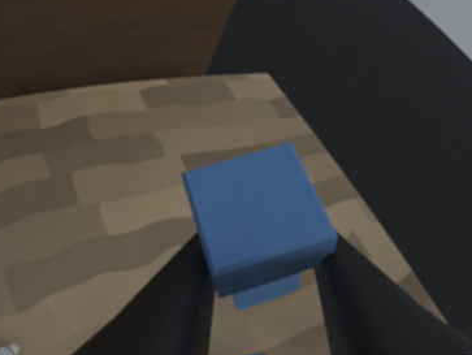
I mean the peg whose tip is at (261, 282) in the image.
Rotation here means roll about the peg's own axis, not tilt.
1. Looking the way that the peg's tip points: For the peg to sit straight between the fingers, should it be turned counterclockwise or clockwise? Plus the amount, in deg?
Clockwise, 17 deg

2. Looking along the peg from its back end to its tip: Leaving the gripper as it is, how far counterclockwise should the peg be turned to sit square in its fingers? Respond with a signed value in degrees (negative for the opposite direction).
-17

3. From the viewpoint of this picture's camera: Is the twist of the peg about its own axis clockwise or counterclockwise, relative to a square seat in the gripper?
Counterclockwise
